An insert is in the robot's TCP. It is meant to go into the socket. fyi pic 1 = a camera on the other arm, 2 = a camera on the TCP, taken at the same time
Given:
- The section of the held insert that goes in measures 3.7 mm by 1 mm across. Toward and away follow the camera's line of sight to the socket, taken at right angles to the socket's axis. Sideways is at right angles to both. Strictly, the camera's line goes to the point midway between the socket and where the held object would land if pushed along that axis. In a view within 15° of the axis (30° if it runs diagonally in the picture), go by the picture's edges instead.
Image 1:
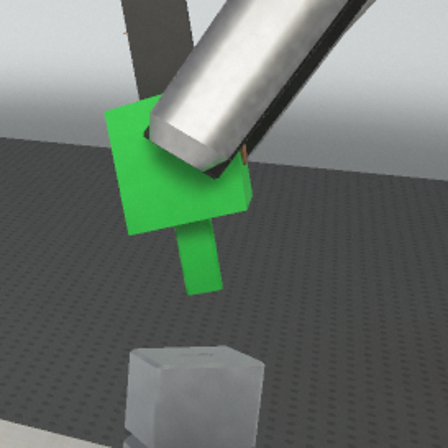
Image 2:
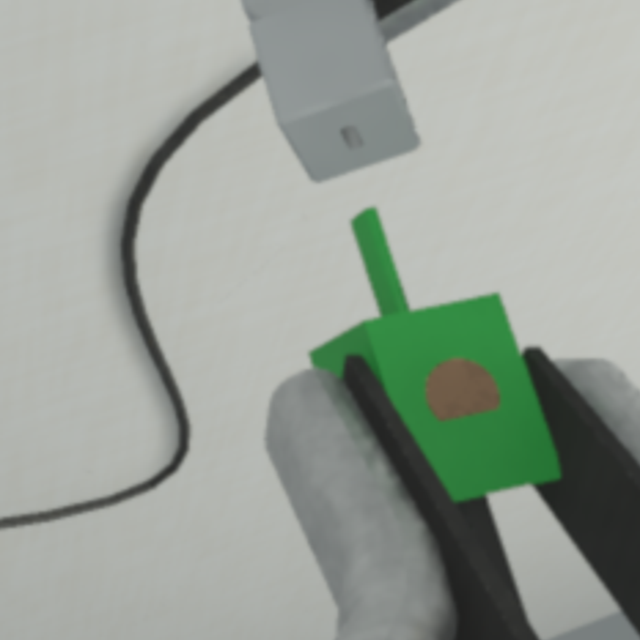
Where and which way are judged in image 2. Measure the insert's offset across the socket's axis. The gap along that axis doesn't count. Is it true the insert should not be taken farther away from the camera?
No
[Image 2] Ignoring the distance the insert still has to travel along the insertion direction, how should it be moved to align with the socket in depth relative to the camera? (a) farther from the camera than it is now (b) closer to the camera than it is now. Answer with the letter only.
a
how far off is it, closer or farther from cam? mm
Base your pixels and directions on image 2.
closer, 0.8 mm
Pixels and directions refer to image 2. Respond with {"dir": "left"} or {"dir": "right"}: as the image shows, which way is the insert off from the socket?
{"dir": "left"}
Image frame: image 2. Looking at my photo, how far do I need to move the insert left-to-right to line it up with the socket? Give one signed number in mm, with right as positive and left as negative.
+1.0 mm
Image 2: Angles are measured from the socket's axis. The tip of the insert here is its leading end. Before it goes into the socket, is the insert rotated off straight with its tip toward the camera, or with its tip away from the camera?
It's rotated with its tip toward the camera.
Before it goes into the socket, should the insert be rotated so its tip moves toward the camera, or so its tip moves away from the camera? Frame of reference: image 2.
It should be rotated so its tip moves away from the camera.
